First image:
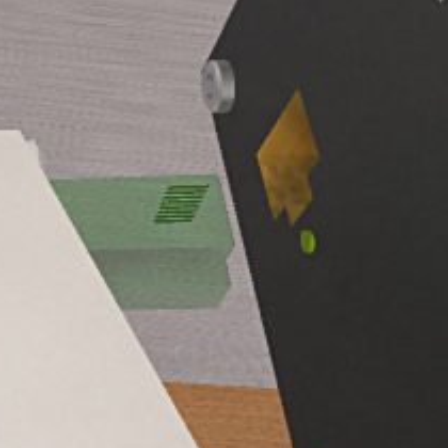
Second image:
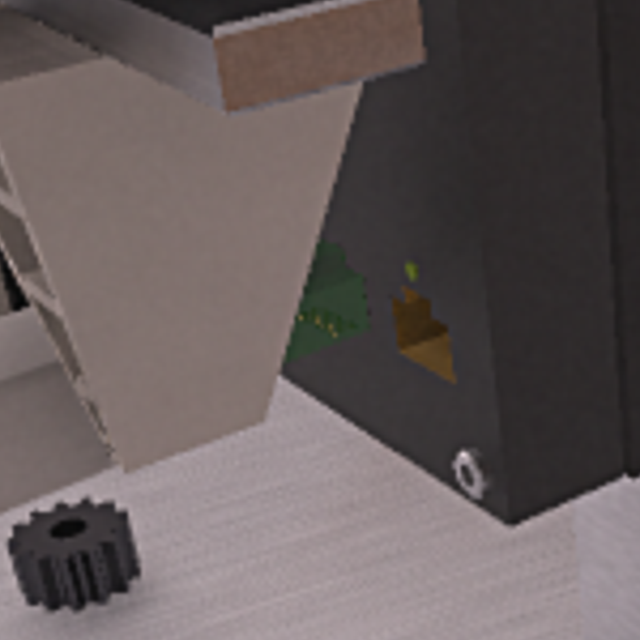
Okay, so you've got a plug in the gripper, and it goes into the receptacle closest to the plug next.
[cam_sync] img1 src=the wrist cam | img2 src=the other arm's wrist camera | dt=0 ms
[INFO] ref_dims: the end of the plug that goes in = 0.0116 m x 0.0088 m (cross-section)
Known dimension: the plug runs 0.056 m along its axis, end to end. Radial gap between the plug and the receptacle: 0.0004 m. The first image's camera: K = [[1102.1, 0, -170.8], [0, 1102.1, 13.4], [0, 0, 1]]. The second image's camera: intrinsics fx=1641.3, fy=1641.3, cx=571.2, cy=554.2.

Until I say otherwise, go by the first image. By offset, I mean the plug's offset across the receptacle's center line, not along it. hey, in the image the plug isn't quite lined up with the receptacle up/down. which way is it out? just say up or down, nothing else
down
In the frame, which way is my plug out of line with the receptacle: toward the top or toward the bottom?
bottom
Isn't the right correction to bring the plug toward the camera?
No
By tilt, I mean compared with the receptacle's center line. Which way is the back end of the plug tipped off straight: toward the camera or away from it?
The back end is tipped away from the camera.
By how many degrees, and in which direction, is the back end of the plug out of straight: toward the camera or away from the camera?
3°, away from the camera
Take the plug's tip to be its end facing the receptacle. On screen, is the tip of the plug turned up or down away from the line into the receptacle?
up
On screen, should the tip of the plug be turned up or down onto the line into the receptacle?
down
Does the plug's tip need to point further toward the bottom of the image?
Yes
